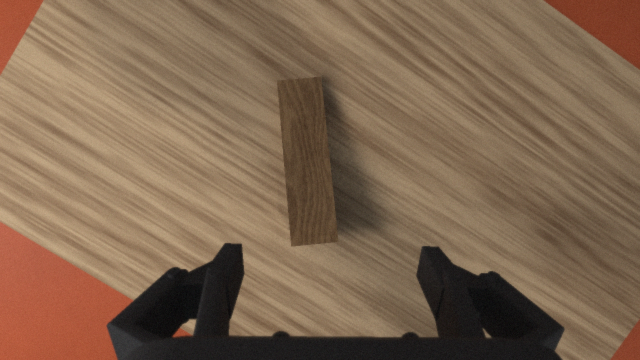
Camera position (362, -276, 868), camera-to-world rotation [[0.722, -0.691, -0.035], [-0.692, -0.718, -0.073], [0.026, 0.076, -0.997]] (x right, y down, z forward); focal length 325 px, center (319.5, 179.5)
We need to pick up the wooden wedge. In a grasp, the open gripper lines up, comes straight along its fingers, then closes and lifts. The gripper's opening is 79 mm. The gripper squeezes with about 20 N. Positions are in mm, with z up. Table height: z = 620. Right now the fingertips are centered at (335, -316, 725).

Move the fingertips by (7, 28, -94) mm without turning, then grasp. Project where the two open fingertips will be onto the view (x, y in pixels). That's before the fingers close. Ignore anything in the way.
(250, 184) and (358, 186)

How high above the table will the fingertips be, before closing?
11 mm

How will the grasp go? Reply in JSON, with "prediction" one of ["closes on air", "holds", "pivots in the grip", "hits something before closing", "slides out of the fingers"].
{"prediction": "holds"}

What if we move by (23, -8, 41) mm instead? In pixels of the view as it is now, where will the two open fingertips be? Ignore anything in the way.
(287, 269) and (530, 272)

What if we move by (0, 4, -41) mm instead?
(253, 231) and (390, 234)
